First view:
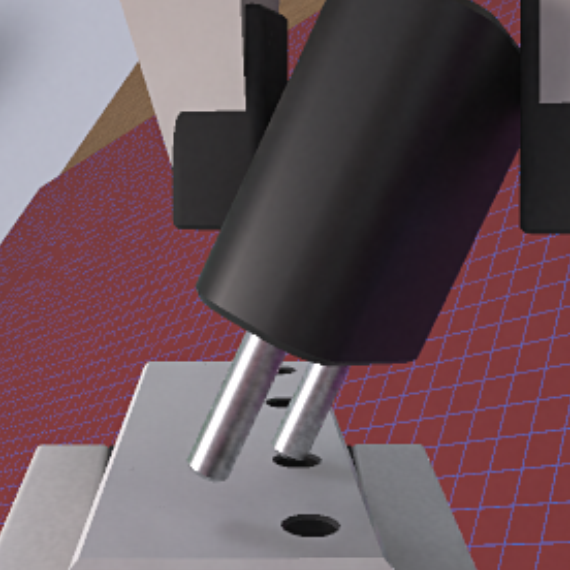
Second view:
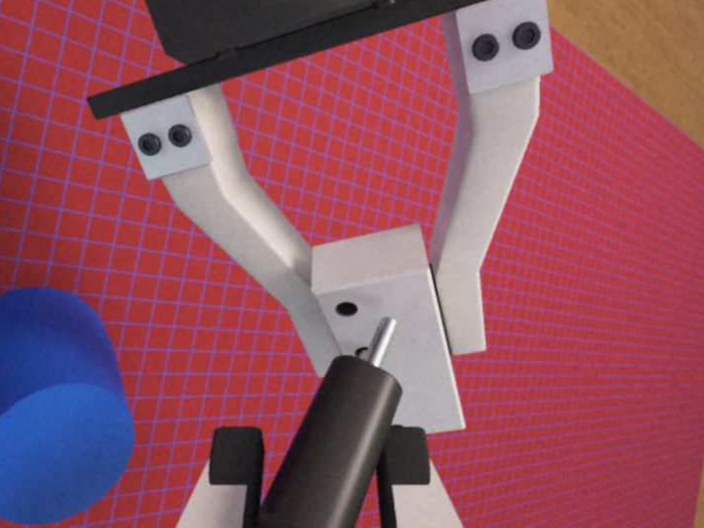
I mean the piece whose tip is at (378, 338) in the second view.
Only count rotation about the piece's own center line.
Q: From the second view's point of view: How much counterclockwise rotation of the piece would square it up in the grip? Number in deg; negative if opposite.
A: 12
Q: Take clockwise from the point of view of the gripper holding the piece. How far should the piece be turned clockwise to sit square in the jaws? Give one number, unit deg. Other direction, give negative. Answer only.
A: -12
